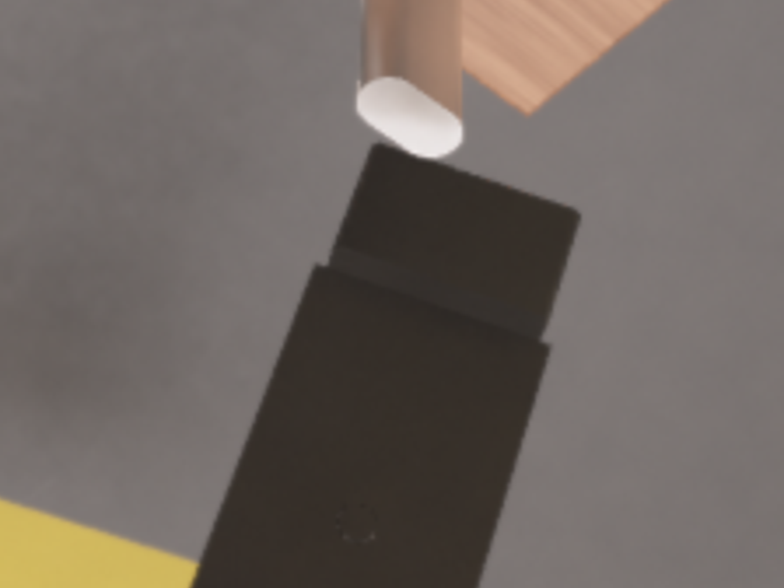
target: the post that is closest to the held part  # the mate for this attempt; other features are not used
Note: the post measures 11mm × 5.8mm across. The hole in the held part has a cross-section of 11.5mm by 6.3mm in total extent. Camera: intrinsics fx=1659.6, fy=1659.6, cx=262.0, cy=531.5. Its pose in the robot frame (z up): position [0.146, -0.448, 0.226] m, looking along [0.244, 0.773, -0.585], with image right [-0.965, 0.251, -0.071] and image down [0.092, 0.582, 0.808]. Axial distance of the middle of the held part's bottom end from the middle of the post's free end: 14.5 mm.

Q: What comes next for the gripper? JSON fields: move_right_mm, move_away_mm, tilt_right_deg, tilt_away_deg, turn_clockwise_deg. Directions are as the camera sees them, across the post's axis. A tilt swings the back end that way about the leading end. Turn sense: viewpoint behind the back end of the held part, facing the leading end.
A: {"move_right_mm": -4.7, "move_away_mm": 1.2, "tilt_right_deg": 15, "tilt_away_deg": -9, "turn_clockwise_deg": 30}

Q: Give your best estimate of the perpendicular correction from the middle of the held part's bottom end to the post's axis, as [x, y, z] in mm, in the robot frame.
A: [4.8, 0.3, 0.0]

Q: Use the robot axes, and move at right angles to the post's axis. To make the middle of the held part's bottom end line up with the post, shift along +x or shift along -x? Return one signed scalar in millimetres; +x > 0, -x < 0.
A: 5

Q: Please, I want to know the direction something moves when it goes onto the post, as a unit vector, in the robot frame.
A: [0.00, 0.00, -1.00]

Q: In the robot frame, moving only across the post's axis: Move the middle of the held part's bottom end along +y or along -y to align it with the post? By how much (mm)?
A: 0 mm

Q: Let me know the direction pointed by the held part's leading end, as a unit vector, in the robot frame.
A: [-0.29, -0.10, -0.95]
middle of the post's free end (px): (409, 118)
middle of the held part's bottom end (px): (461, 218)
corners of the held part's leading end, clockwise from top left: (373, 137), (585, 209), (543, 294), (349, 227)
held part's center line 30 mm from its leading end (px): (358, 517)
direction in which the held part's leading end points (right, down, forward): [0.32, -0.86, 0.41]
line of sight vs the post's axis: 40°
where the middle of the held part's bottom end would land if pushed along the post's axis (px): (462, 107)
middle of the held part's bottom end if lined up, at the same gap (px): (406, 228)
